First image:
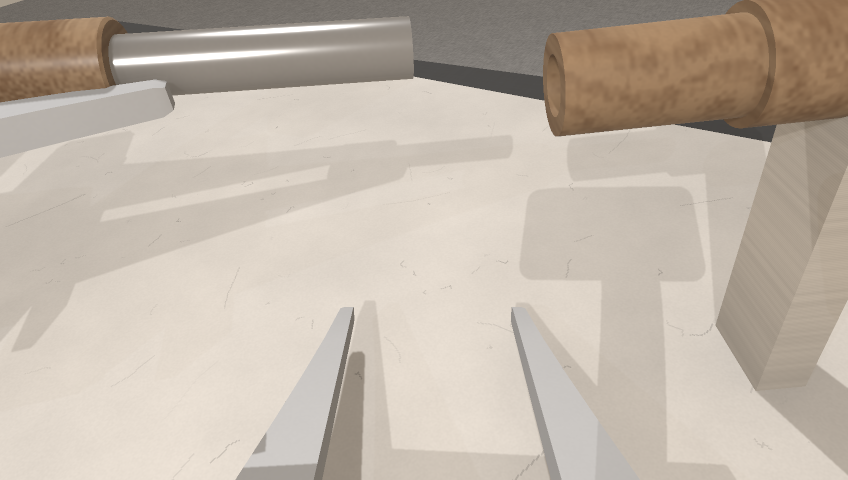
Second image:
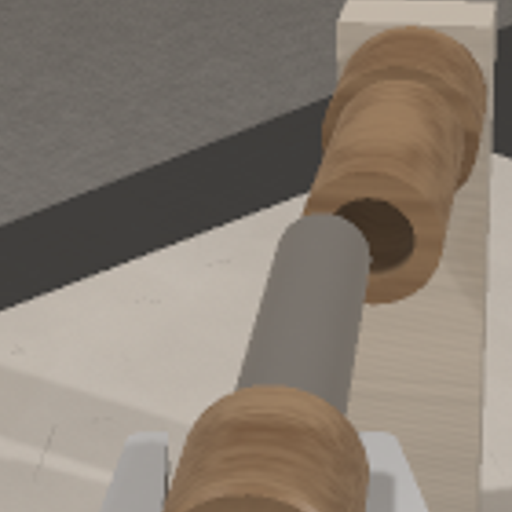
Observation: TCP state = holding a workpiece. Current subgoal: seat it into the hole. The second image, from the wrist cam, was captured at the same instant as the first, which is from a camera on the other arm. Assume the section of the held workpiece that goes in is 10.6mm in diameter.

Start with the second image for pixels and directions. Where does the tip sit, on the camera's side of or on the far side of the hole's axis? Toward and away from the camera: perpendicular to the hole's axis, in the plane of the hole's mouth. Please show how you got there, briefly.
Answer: The second image: tip at (323, 258), hole at (370, 239)
The first image: tip at (410, 48), hole at (553, 86)
Let g be the gap along the axis, d the offset away from the second image's camera, and s the offset to the right in the second image
s ≈ -4.6 mm
In the second image it looks 3.5 mm out along the axis: 0.43 g + 0.9 d + 0.02 s = 3.5
In the first image it looks 24.3 mm out along the axis: 0.98 g + 0.14 d - 0.16 s = 24.3
Solving: g = 25.2 mm, d = -8.0 mm
Answer: camera's side
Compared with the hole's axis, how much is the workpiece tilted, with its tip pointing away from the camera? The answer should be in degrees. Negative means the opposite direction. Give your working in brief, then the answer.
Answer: If it were straight, the workpiece would be seen about 27° from end-on
It's seen about 22° from end-on
Its rear end leans 27 - 22 = 5° towards the camera, so its tip points away from the camera
Answer: 5
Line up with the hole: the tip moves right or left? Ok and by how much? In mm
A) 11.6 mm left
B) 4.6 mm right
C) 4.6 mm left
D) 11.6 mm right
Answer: B
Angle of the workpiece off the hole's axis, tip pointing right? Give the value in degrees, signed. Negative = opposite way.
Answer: -3
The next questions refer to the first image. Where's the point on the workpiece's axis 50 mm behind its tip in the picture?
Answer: (120, 67)
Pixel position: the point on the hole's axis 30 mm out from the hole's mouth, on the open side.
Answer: (390, 103)
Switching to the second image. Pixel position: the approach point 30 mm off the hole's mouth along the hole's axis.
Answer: (336, 351)
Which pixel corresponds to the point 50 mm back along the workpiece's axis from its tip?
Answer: (275, 470)
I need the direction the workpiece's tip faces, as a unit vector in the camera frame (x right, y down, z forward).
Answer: [0.13, -0.35, 0.93]
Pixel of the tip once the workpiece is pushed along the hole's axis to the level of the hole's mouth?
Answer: (352, 171)
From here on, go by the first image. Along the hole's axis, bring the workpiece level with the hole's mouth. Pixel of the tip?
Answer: (552, 32)
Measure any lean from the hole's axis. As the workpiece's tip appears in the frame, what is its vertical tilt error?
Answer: Tip tilted down
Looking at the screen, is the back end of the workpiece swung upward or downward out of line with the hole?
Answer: upward
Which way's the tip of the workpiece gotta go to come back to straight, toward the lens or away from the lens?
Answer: Toward
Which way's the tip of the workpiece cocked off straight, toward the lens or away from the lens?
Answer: Away
